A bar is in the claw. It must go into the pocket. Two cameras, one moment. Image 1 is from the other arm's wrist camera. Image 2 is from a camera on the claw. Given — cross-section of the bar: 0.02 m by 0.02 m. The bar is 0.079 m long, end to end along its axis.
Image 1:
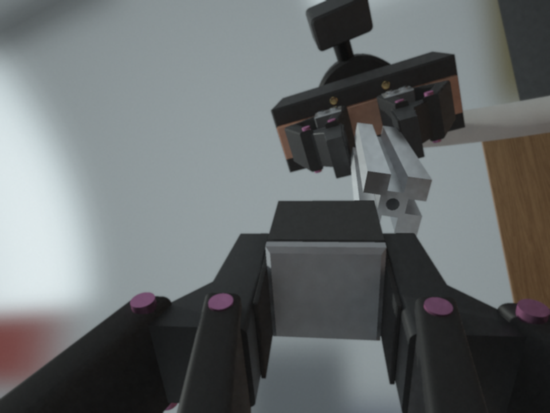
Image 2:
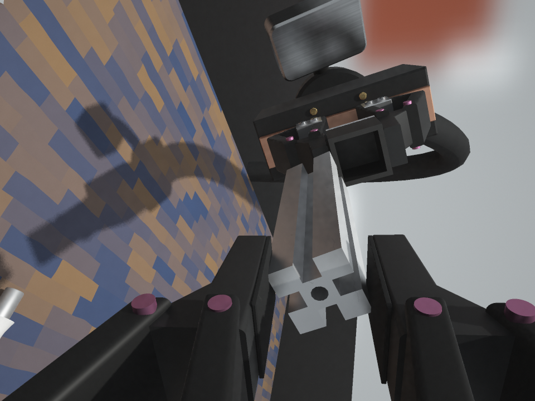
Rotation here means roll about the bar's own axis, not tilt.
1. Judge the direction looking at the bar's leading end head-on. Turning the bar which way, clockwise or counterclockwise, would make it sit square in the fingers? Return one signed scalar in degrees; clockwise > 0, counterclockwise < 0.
-23

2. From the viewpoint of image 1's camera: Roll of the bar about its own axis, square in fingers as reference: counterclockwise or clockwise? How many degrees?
Clockwise, 23 degrees
